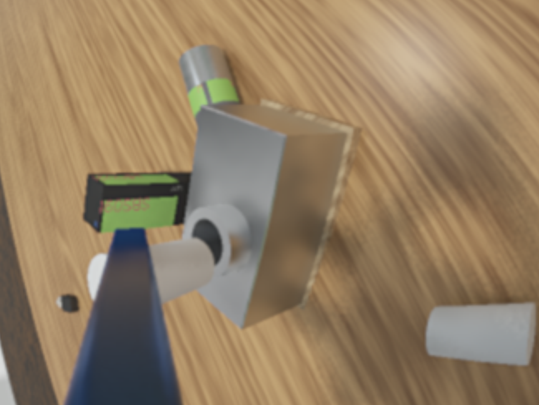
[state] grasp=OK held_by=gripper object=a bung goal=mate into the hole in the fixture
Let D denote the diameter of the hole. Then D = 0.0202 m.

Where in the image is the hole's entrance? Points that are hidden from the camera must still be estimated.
(206, 242)

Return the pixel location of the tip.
(195, 262)

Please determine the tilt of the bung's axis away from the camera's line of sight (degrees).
45°

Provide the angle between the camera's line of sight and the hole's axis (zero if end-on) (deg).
53°

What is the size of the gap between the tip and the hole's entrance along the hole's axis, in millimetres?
16.2 mm

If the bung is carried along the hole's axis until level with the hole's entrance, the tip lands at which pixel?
(228, 253)

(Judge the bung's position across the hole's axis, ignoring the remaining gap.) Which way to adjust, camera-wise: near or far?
Far.

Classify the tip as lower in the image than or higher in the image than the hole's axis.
Lower

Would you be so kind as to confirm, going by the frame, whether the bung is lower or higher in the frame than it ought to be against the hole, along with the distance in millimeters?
Lower, 6.2 mm

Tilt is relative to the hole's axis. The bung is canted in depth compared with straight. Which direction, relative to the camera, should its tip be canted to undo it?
Toward the camera
